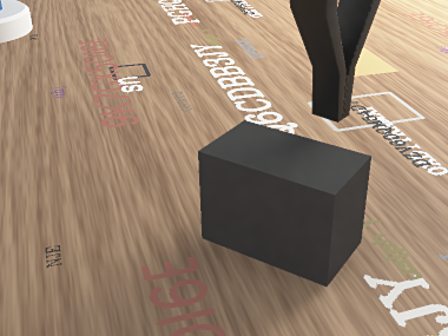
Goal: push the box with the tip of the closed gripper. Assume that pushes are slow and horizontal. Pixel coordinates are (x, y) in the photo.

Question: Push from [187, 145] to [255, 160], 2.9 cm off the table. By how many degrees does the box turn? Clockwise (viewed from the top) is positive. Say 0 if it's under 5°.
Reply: 11
